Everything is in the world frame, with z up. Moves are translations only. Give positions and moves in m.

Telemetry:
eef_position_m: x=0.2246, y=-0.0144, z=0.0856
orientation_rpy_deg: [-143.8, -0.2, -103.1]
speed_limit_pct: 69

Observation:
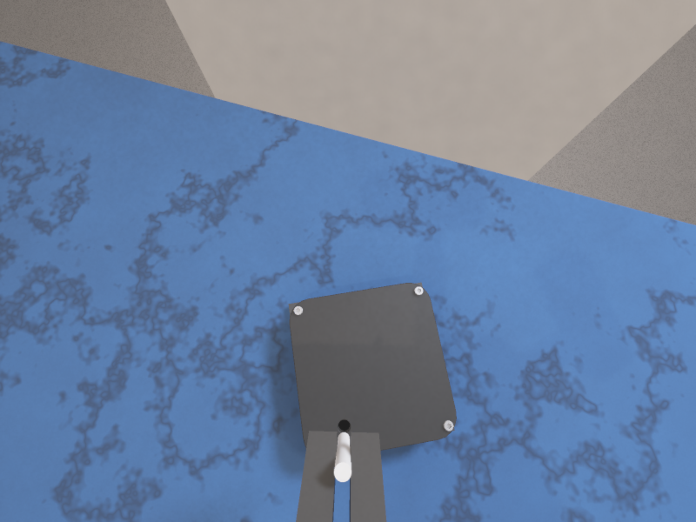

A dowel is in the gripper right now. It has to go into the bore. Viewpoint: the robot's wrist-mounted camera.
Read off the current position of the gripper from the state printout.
x=0.2246, y=-0.0144, z=0.0856
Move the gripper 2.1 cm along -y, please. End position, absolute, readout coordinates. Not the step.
x=0.2246, y=-0.0354, z=0.0856
